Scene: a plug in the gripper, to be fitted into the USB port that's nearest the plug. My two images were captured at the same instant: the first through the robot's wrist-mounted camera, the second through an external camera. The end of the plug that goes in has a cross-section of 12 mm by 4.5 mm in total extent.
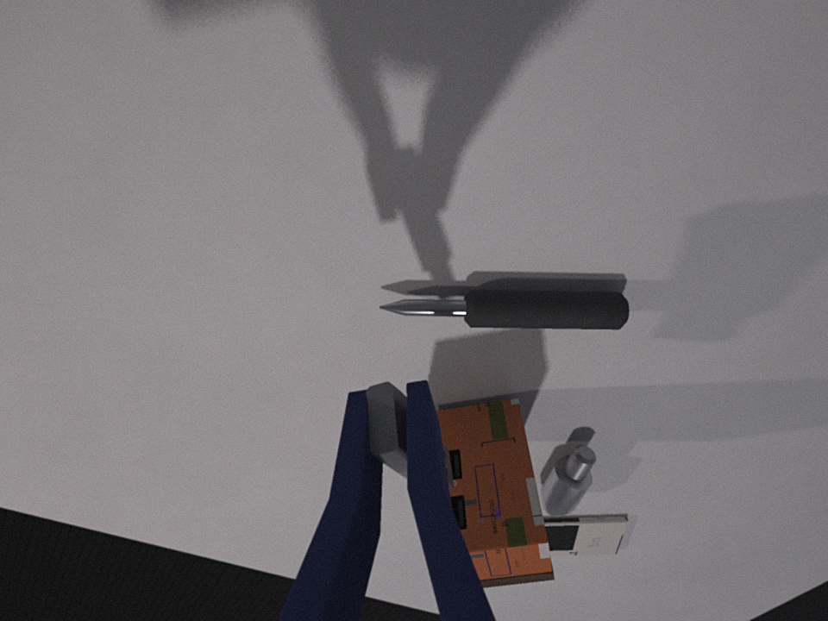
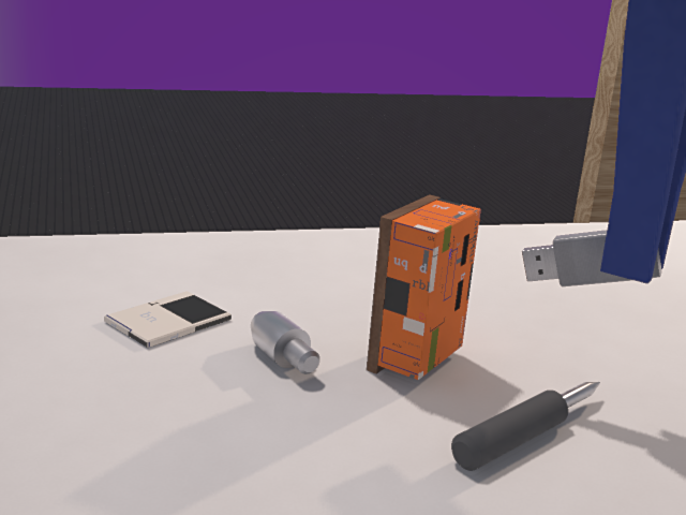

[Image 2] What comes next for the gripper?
Swing the plug's tail end 21° toward the bottom of the picture and 3° to the near side, pivoting on its tip. Shift the plug 0.8 mm toward the bottom of the picture. Then guide it straight in.
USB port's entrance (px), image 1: (457, 512)
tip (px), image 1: (444, 469)
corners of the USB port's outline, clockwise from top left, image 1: (449, 496), (464, 494), (467, 529), (451, 531)
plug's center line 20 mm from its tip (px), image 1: (421, 450)
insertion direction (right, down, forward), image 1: [0.21, 0.76, 0.61]
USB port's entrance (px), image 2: (464, 250)
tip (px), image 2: (525, 264)
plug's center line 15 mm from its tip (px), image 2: (566, 260)
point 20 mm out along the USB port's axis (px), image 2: (513, 263)
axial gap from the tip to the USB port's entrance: 24.8 mm
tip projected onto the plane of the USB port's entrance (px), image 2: (465, 247)
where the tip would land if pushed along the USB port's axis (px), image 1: (458, 514)
